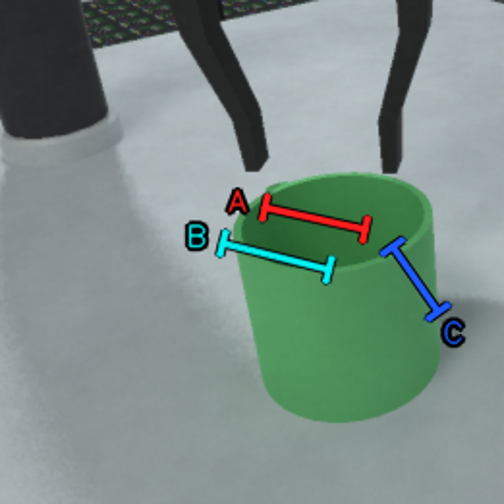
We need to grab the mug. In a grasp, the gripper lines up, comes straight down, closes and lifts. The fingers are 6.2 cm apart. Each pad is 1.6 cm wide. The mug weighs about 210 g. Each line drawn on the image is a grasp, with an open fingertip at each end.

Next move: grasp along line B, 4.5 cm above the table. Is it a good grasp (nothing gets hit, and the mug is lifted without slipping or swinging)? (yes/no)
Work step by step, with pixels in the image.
Open fingertips: (222, 243) and (328, 269)
Way in: clear.
The fingers overlap it by 3.2 cm from their tips.
Width at the pads: 0.4 cm
Once gripped, the pads press on it about 10° from head-on.
Weight: about 210 g
Center of mass: (339, 297), 3.6 cm horizontally from the middle of where it's gripped
The pads can hold that.
Answer: yes
